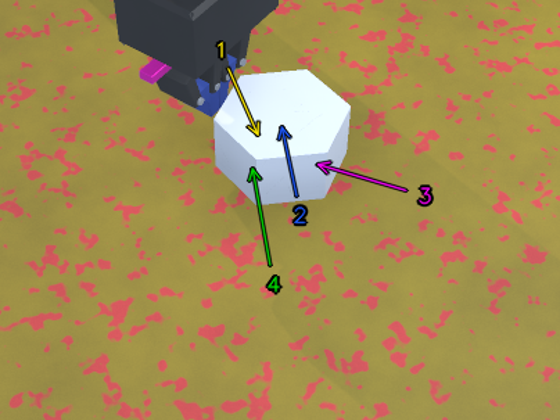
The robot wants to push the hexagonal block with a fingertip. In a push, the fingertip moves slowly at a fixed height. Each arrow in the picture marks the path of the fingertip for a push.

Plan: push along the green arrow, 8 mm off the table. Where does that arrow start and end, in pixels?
From (270, 265) to (252, 168)

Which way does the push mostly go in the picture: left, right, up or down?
up

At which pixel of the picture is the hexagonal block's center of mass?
(282, 136)

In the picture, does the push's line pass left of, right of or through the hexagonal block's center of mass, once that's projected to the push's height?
Left of it

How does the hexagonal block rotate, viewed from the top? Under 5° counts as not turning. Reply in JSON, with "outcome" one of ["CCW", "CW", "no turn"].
{"outcome": "CW"}
